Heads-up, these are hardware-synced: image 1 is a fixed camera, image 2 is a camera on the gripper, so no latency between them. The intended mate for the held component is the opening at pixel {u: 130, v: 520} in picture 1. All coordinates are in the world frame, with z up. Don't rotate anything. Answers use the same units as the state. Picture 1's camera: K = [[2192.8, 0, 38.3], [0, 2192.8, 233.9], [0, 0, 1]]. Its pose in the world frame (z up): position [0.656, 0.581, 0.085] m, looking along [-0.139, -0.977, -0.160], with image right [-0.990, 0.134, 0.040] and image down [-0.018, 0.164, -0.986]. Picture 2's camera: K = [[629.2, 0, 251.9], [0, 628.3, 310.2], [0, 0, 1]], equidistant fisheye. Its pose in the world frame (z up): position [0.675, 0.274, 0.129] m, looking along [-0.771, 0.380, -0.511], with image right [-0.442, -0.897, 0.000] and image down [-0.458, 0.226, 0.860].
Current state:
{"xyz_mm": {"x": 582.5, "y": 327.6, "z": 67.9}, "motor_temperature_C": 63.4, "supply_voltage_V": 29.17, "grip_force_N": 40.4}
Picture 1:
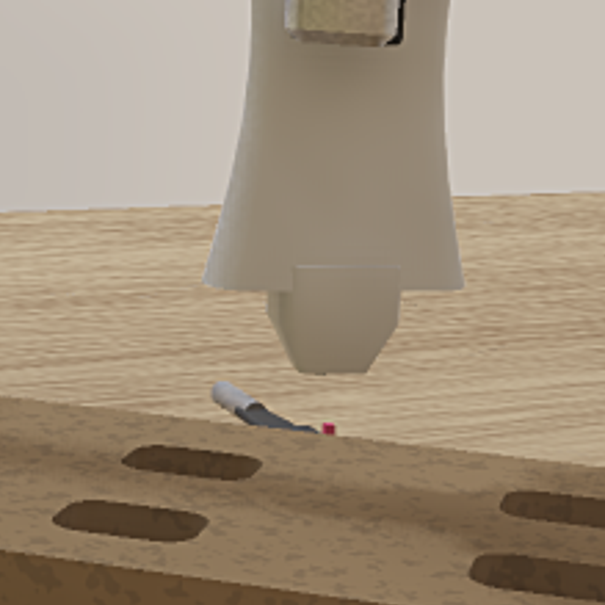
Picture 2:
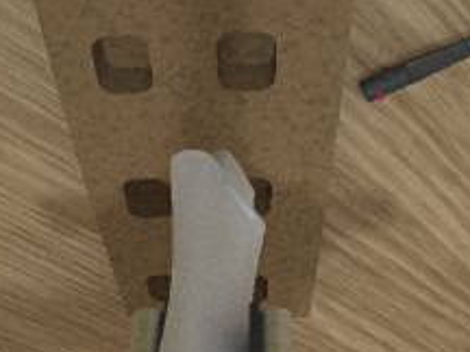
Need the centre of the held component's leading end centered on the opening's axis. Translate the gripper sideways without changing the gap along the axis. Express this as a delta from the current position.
{"x": 26.2, "y": 12.8, "z": 0.0}
